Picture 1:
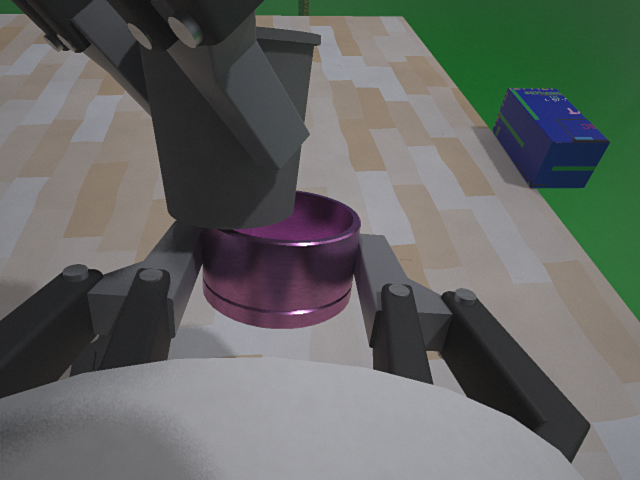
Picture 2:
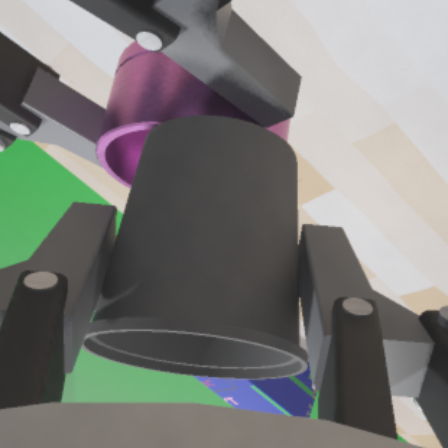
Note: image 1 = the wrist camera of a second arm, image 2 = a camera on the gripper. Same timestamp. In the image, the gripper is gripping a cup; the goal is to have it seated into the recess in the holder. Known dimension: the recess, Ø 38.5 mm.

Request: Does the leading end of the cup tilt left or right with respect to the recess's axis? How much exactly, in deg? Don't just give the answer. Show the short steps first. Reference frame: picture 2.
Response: Leading end at (221, 157)
30 mm back along its center line: (202, 293)
If it were straight, that would be at (197, 294)
The difference has a component of 5.1 px right
At about 5.2 px/mm, that's 5.1 / 5.2 = 1.0 mm
Its back end leans asin(1.0 / 30) = 2° that way, so its leading end points left
Final answer: 2° left

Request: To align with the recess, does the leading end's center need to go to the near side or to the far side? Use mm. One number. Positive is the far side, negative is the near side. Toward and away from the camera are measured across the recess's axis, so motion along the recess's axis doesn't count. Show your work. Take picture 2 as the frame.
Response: Picture 2: leading end at (221, 157), recess at (189, 172)
Picture 1: leading end at (232, 207), recess at (283, 211)
Let g be the gap along the axis, d the offset away from picture 2's camera, and s the offset to the right in picture 2
s ≈ 6.1 mm
In picture 2 it looks -4.5 mm out along the axis: 0.91 g + 0.43 d - 0.01 s = -4.5
In picture 1 it looks -13.5 mm across the axis (right is positive): 0.82 d - 0.57 s = -13.5
Solving: g = 0.9 mm, d = -12.2 mm
Final answer: 12.2

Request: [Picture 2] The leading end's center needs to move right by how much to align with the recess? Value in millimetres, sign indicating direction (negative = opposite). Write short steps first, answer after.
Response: Leading end at (221, 157), recess at (189, 172)
Gap along the axis ≈ 0.8 mm
Pushed straight in, it lands at (221, 154)
Its miss has a component of 28.1 px right
Scale that way ≈ 4.57 px/mm
Offset = 28.1 / 4.57 = 6.1 mm
Final answer: -6.1
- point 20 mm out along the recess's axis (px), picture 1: (288, 137)
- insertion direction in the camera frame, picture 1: [-0.10, 0.91, 0.39]
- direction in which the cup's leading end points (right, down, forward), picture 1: [-0.06, 0.92, 0.38]
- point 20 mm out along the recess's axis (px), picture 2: (173, 255)
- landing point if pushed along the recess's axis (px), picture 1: (232, 210)
